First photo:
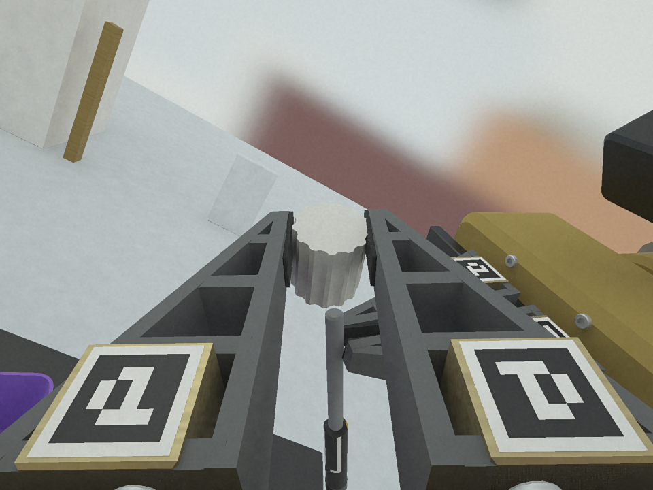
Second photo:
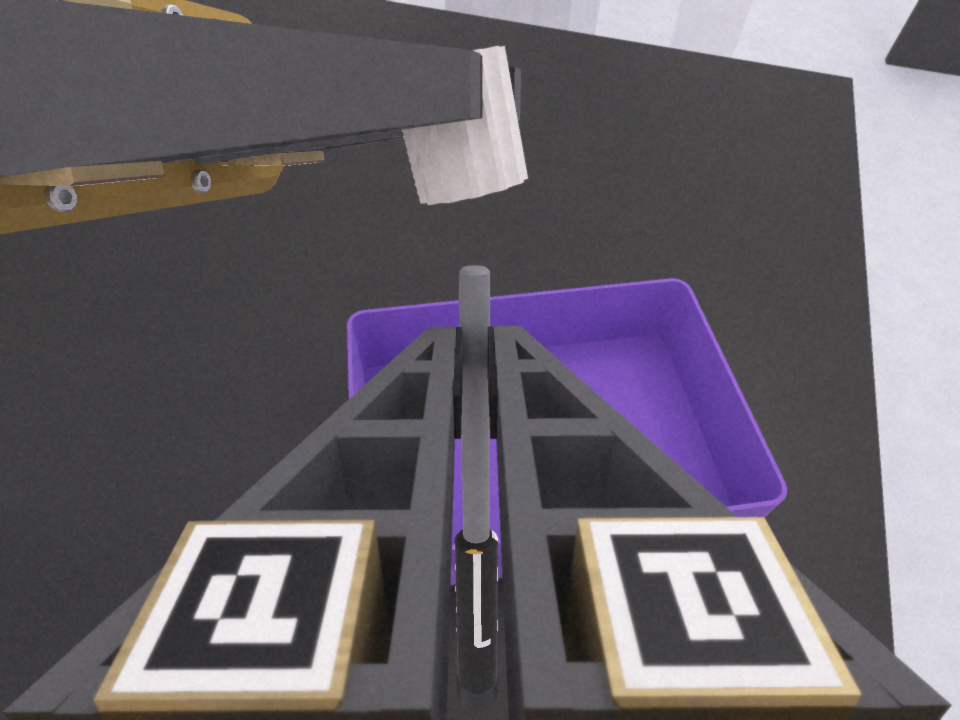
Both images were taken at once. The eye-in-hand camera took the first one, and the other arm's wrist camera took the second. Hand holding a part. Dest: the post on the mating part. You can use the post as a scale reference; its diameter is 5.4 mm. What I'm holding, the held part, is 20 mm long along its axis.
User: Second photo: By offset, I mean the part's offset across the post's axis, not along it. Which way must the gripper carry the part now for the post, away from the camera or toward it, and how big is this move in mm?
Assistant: Toward the camera, 2.6 mm.
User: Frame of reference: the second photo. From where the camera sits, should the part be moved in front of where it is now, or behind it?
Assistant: in front
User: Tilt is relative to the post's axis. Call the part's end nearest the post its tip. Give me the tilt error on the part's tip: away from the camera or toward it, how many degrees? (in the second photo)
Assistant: Away from the camera, 2.6°
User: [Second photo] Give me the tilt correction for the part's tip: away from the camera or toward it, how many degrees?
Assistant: Toward the camera, 2.6°
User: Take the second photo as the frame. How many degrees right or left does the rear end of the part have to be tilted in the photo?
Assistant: 12.0° right.
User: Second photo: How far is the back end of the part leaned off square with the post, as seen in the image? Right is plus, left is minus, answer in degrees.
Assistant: -12.0°
